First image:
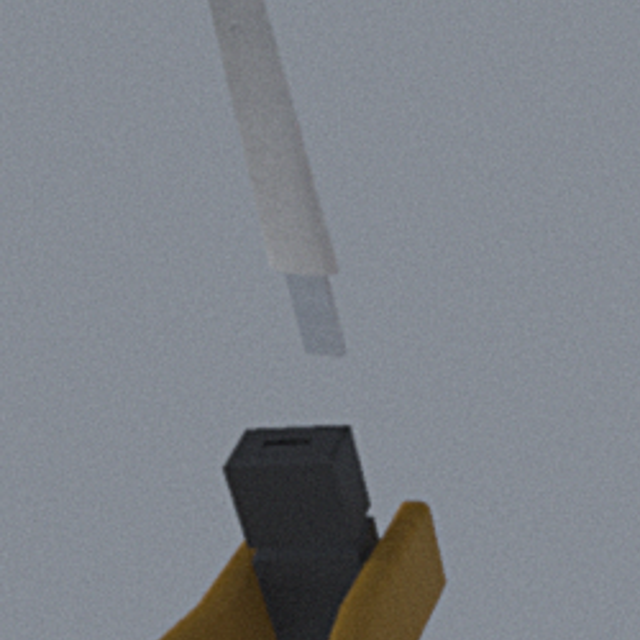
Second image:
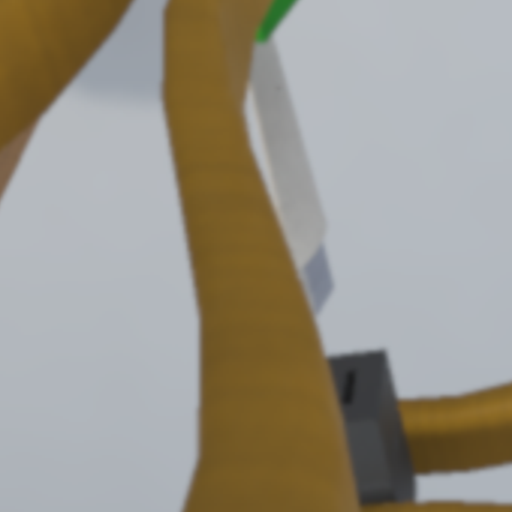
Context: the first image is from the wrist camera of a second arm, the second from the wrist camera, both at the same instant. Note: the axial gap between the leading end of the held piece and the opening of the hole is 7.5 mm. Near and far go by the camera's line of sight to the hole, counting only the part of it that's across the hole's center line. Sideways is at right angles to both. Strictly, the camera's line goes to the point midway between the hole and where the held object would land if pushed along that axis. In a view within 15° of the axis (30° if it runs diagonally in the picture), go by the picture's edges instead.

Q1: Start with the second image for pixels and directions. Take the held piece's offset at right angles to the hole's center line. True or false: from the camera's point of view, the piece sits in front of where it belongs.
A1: False
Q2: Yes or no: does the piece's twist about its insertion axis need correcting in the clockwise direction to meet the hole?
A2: No
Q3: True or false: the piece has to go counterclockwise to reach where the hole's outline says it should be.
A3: True.
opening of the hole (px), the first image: (287, 442)
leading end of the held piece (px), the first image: (326, 354)
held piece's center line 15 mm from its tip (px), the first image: (283, 186)
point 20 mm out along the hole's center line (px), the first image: (225, 226)
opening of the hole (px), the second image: (349, 387)
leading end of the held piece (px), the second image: (322, 301)
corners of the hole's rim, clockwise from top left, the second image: (345, 371), (356, 369), (352, 403), (341, 404)
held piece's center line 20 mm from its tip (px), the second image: (285, 153)
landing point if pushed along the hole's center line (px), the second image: (335, 352)
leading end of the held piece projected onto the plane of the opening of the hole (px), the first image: (345, 429)
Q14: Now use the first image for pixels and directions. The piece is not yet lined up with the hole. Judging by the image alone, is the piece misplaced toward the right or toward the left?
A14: Toward the right
